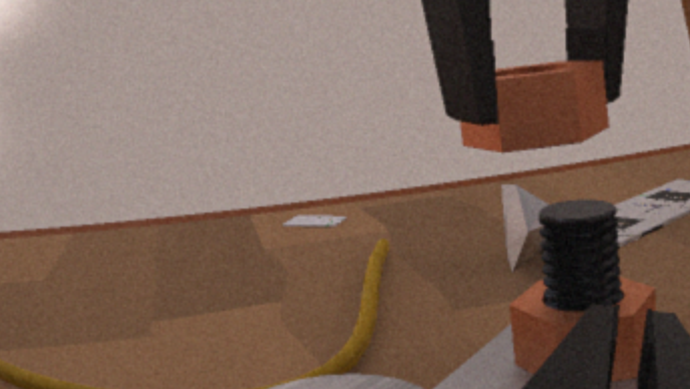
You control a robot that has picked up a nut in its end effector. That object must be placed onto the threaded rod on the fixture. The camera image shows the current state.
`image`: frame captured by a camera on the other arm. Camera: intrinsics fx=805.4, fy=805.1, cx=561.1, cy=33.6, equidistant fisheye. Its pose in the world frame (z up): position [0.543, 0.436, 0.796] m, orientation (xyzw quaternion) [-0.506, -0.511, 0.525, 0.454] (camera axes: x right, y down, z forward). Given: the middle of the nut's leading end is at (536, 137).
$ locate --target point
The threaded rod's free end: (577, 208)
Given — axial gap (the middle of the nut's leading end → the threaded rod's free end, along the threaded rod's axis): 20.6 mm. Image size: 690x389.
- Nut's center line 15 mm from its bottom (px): (530, 87)
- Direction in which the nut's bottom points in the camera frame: [0.11, 0.99, 0.04]
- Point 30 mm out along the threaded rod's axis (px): (570, 107)
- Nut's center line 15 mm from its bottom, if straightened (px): (533, 87)
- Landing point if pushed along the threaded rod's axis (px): (541, 203)
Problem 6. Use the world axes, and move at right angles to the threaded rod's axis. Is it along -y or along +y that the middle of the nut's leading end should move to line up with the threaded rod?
+y
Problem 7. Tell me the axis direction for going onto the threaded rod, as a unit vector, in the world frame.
[0.00, 0.00, -1.00]
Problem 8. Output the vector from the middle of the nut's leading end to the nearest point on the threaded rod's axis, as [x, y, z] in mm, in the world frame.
[8.0, 11.3, 0.0]
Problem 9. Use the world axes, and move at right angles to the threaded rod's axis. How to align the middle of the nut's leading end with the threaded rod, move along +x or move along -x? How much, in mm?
Unclear from this view: probably between 1.0 mm +x and 11.0 mm +x. I'd look again from closer, or from another side.
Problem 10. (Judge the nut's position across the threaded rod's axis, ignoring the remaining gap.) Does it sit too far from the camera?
Yes.
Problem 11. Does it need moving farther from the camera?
No.
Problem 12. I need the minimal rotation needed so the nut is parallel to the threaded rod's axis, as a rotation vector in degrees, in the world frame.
[-3, -1, 0]
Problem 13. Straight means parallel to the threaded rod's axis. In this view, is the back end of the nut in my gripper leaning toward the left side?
Yes
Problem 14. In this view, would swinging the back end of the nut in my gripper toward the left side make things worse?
Yes
